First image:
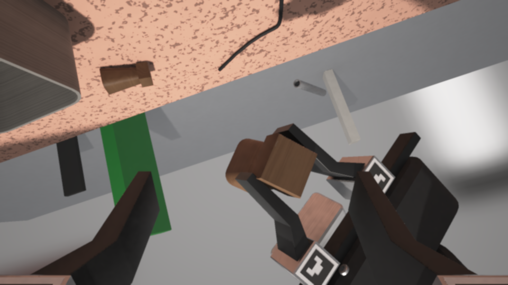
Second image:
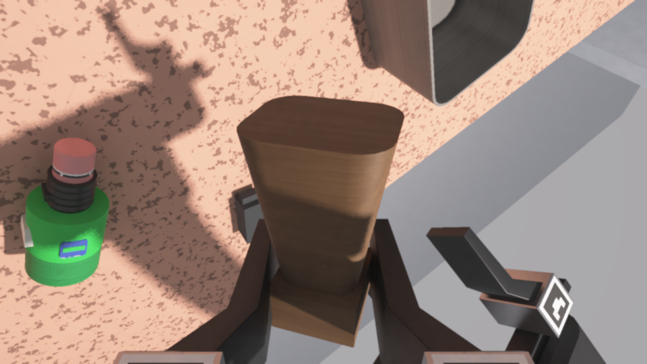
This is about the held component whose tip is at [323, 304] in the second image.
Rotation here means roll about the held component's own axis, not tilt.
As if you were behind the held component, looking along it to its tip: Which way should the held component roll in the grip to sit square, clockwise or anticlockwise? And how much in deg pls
anticlockwise, 17°
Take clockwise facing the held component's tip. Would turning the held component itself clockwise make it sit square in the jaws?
yes
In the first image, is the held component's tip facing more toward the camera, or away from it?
toward
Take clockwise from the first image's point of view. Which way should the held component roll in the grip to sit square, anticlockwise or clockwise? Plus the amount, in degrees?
clockwise, 17°
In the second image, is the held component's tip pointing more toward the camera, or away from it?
away
